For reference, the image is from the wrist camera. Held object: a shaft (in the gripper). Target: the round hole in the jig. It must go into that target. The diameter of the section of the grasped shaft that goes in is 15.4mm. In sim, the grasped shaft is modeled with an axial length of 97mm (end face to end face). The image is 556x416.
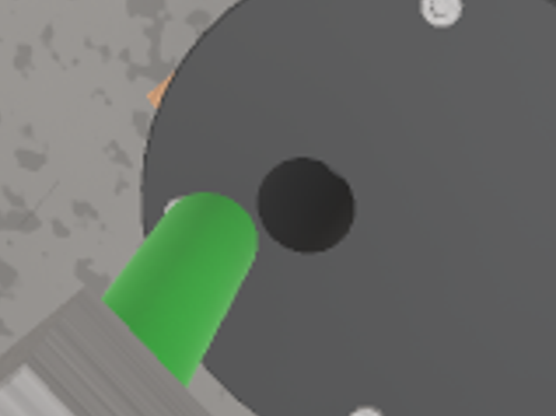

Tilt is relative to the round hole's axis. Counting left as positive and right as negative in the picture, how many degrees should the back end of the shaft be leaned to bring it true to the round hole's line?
6°

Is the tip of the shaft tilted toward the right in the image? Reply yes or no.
no

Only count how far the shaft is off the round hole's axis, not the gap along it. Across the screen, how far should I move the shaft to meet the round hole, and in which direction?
12.7 mm to the right

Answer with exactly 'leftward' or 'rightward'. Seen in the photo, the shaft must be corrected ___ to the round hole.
rightward

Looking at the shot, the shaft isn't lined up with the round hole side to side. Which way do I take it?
Right

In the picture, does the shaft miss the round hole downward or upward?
It misses downward in the picture.

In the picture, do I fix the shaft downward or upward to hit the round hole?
Fix it upward in the picture.

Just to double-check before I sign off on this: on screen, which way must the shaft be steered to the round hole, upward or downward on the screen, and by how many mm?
Upward, 2.2 mm
